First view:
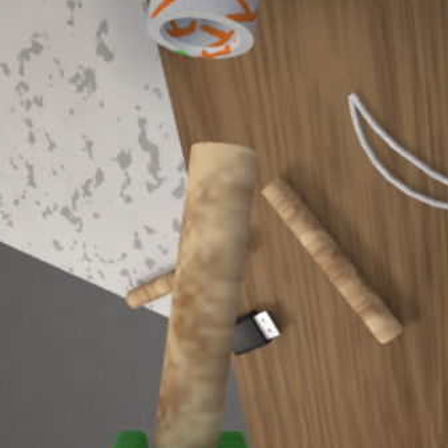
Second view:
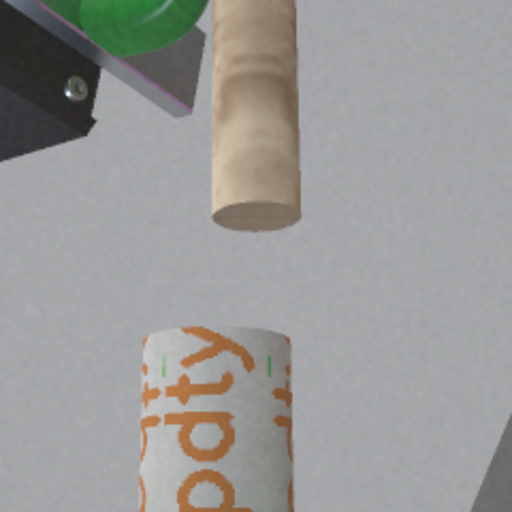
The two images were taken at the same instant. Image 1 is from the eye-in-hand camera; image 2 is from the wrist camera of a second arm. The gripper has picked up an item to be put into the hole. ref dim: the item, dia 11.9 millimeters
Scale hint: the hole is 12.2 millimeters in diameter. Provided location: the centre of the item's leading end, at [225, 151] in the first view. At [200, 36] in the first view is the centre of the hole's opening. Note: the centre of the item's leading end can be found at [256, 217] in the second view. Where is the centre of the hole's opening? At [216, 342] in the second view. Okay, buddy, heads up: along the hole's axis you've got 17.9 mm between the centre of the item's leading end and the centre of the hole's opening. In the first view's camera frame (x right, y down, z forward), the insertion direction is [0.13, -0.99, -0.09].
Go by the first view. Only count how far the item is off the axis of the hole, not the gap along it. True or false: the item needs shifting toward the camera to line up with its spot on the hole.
True
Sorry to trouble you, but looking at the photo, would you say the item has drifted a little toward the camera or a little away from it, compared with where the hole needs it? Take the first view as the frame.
away
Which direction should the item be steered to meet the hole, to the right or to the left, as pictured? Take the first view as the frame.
It should be steered to the left.
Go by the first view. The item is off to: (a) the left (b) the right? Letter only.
b
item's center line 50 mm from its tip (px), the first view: [187, 428]
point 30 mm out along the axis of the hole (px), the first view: [177, 215]
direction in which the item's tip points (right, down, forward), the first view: [0.13, -0.99, -0.09]
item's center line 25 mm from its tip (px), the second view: [254, 49]
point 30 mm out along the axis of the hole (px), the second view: [216, 118]
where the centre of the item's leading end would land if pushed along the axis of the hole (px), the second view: [258, 349]
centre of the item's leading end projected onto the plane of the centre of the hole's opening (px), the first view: [239, 45]
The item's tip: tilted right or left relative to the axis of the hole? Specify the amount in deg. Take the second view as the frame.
0°
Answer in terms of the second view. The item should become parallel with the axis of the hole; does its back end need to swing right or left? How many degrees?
0°
